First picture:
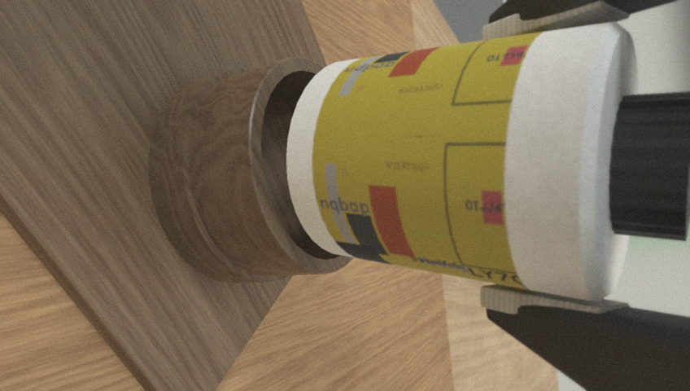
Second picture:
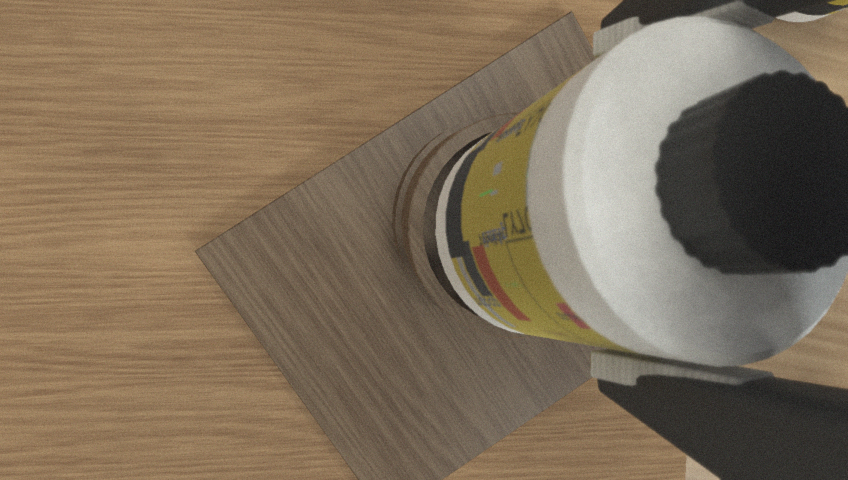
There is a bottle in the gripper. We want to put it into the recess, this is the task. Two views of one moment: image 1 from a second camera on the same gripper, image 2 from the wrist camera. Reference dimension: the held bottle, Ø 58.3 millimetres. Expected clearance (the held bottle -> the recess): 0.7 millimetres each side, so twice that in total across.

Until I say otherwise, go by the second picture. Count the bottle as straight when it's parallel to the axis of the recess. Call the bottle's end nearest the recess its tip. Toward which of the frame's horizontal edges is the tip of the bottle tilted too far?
Toward the bottom edge
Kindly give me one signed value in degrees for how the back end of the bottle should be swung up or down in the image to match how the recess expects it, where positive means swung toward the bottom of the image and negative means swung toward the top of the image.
+12°
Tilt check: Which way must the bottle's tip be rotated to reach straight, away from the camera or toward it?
The tip must be rotated 5° away from the camera.
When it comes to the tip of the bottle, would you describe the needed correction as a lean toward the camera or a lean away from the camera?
Away
